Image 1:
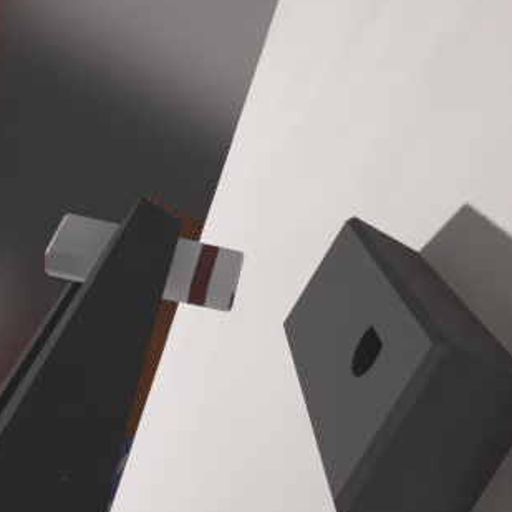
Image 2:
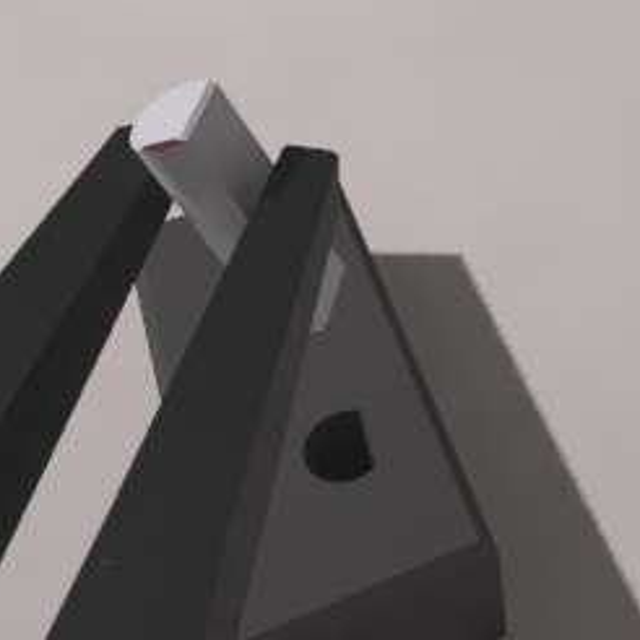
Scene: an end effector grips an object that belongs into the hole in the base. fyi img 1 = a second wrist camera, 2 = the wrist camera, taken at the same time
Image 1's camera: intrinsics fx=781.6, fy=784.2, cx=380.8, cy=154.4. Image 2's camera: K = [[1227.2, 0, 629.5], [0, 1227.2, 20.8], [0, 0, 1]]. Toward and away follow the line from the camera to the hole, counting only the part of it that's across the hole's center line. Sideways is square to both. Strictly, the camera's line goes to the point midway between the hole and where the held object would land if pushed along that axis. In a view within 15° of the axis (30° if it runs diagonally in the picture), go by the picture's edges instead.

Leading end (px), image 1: [238, 282]
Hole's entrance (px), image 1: [368, 348]
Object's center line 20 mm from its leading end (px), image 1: [126, 258]
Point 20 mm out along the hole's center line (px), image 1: [277, 302]
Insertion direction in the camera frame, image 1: [0.82, 0.49, 0.30]
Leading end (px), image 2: [315, 302]
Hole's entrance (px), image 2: [345, 445]
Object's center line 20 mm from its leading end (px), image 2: [232, 190]
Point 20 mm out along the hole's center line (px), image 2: [325, 349]
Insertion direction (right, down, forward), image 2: [-0.01, 0.81, 0.59]
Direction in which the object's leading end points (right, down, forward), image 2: [0.32, 0.76, 0.56]
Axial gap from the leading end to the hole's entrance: 28.0 mm
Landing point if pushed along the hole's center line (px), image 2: [343, 441]
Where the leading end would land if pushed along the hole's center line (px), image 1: [367, 347]
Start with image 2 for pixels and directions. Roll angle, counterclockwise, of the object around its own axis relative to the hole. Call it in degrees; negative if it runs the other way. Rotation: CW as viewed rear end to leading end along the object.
-29.8
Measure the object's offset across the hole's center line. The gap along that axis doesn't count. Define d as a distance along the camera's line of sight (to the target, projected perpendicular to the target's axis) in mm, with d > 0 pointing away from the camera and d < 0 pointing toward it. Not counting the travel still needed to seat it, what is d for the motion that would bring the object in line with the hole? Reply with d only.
-0.7
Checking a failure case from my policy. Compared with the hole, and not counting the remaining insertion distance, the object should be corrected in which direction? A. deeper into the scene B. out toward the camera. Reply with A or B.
B
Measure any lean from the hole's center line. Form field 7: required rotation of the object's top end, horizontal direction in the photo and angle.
Right, 18.4°
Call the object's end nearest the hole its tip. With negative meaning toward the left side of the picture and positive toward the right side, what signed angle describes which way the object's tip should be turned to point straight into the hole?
-18.4°
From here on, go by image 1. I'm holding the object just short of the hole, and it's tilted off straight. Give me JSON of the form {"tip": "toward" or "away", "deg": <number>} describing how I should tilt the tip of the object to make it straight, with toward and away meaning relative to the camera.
{"tip": "away", "deg": 13.2}
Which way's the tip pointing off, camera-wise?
Toward the camera.
